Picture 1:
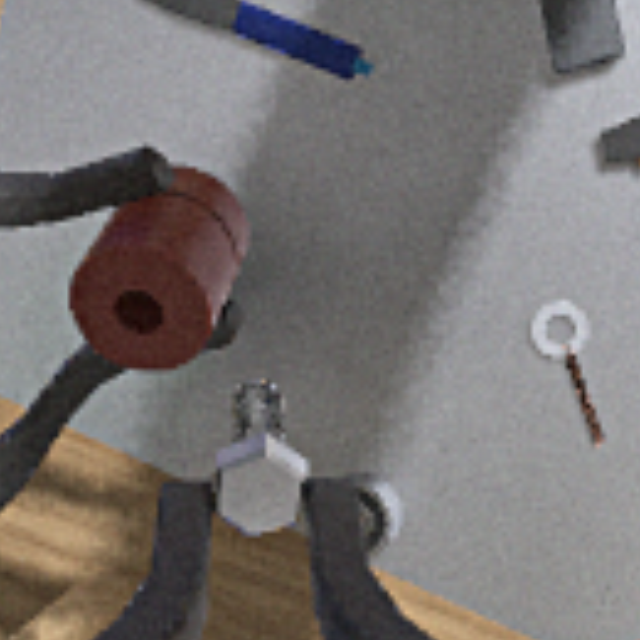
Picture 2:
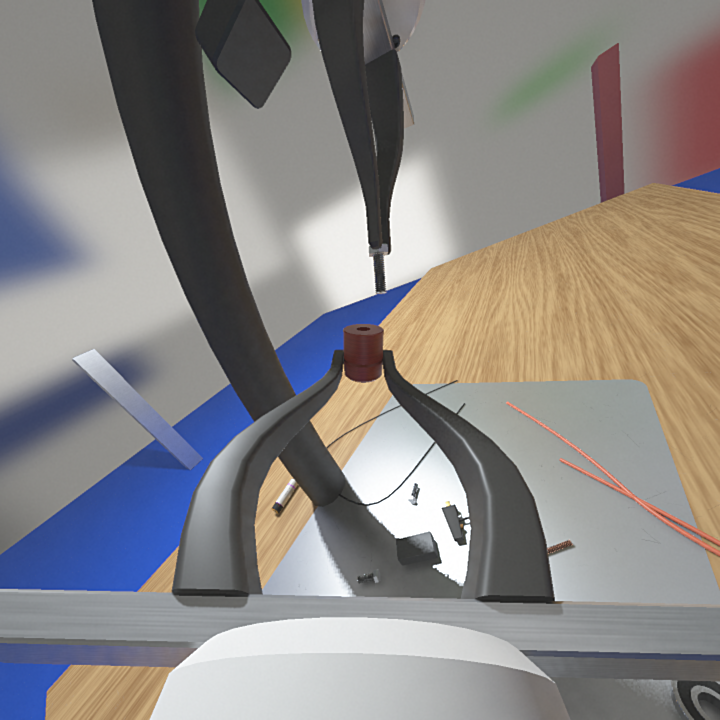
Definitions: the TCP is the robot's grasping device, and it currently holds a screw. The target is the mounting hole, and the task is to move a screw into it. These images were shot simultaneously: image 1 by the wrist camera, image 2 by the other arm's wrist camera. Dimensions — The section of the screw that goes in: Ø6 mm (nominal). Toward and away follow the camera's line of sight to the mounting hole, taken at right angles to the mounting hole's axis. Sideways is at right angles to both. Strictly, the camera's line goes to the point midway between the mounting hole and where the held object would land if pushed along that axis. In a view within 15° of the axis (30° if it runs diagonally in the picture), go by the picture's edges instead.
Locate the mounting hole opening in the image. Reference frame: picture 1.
x=138, y=312
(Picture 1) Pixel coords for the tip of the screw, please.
x=258, y=400
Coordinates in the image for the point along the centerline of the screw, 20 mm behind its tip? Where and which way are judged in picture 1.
x=259, y=482
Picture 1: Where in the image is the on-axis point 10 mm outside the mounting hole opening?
x=116, y=354
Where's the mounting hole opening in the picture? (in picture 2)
x=363, y=328
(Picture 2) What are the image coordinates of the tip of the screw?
x=380, y=293
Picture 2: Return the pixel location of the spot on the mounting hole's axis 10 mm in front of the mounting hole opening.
x=363, y=307
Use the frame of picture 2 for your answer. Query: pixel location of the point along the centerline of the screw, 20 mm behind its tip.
x=378, y=252
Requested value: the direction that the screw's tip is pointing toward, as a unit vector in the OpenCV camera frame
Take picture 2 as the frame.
[0.08, 0.99, 0.13]
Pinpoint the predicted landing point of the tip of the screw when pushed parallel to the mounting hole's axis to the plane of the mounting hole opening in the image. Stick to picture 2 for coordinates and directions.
x=380, y=320
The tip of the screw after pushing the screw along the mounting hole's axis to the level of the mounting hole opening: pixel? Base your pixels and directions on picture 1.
x=281, y=336
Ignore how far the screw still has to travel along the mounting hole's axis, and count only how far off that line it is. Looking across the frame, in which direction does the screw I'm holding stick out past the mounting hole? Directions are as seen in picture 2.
To the right.
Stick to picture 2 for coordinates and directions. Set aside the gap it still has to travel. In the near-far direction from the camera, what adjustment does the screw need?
Move it nearer the camera.
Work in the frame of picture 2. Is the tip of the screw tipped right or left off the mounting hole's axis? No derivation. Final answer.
right
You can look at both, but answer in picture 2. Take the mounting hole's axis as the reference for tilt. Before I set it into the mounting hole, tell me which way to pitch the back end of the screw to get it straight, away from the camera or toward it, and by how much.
Toward the camera by 15.4°
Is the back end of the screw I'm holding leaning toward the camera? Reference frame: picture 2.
No.
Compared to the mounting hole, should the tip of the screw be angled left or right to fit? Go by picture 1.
Right.
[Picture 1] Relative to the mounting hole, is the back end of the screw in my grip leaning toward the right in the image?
Yes
